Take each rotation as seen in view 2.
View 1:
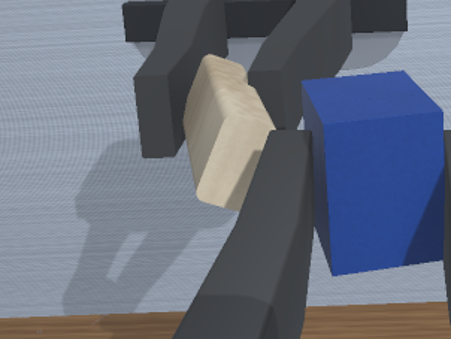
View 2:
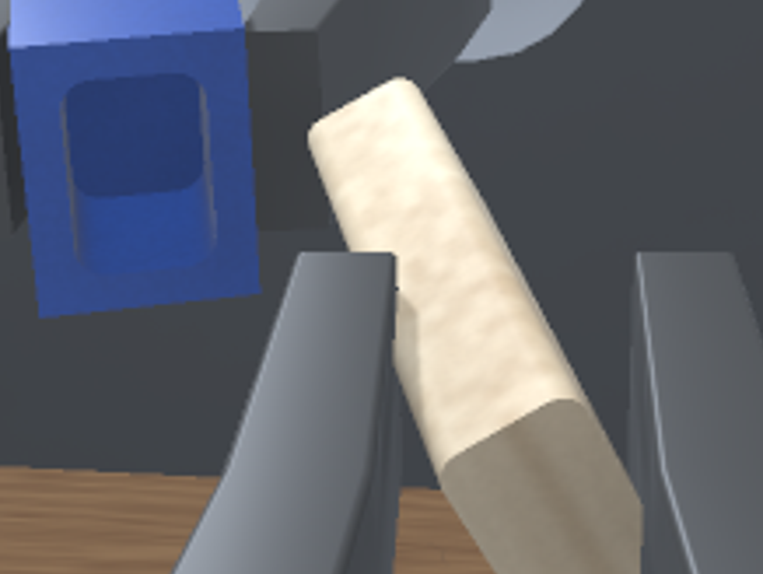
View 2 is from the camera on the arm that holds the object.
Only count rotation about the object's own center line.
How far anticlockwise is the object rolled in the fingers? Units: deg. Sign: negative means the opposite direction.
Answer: 25.5
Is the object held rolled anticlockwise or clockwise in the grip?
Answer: anticlockwise
